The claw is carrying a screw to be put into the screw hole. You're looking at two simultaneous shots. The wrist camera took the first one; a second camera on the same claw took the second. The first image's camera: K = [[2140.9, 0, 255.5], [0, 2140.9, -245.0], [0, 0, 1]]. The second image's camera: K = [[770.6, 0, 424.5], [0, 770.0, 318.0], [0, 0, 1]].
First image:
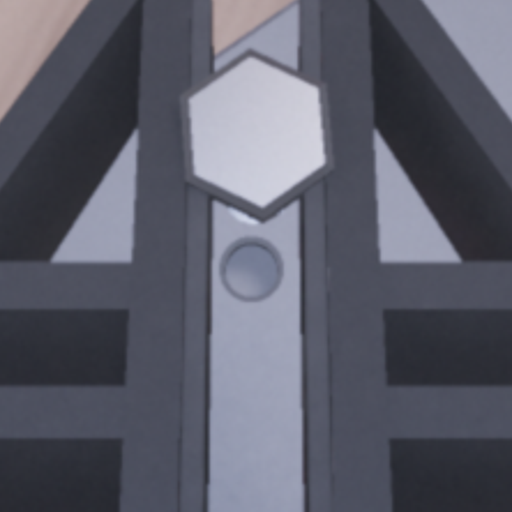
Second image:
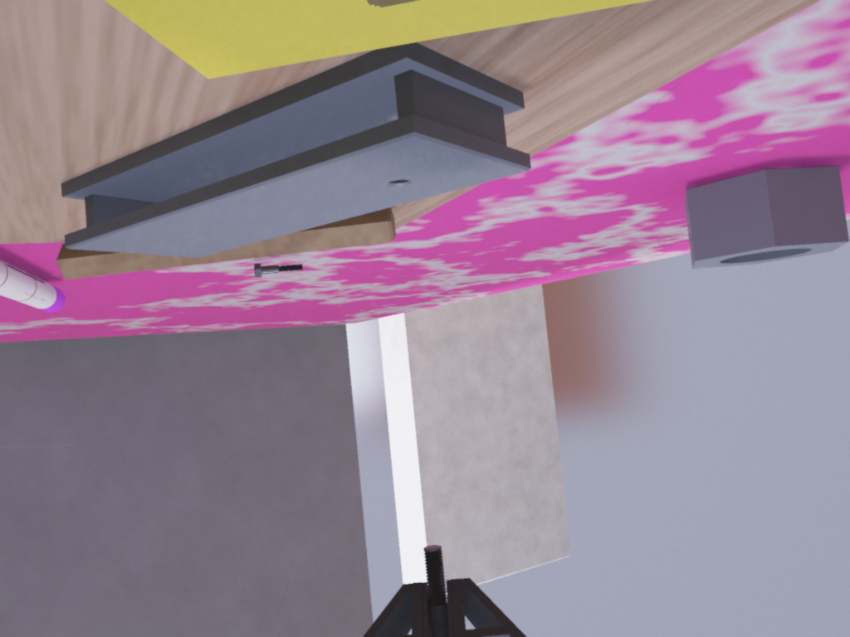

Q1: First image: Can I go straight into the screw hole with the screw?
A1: Yes. It's lined up and straight, so guide it straight in.
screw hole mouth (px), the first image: (251, 269)
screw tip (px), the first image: (256, 185)
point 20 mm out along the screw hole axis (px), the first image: (250, 246)
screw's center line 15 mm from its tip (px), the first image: (256, 138)
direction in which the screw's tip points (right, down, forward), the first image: [0.00, 0.29, 0.96]
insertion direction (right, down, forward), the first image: [0.00, 0.29, 0.96]
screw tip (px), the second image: (432, 547)
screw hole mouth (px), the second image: (399, 183)
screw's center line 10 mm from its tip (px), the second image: (438, 613)
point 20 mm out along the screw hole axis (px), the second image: (411, 307)
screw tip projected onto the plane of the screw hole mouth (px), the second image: (397, 182)
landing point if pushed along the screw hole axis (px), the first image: (256, 275)
